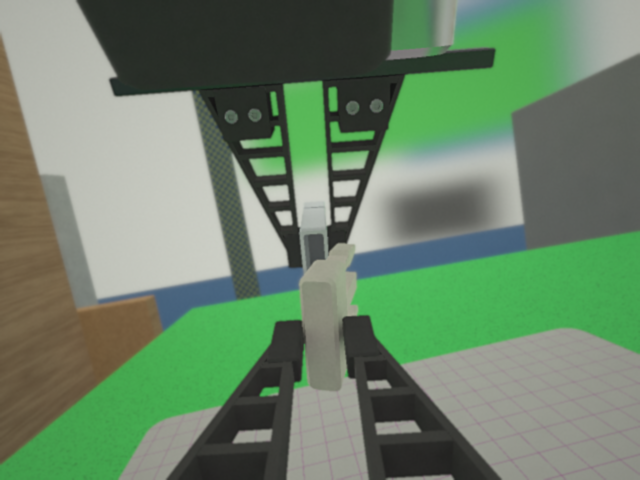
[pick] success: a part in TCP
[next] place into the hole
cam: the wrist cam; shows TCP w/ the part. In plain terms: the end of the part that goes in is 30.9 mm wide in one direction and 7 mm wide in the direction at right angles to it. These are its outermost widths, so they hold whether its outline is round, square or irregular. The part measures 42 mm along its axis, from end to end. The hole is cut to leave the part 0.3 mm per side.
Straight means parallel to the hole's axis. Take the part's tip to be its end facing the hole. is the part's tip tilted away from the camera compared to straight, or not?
yes

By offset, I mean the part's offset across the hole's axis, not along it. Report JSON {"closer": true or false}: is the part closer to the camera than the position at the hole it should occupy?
{"closer": false}

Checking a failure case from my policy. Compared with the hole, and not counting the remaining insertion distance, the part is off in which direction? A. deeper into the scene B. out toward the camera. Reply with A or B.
A

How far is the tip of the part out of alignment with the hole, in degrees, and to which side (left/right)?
14 degrees, right

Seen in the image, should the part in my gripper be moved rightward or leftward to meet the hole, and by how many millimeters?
Leftward, 11.7 mm
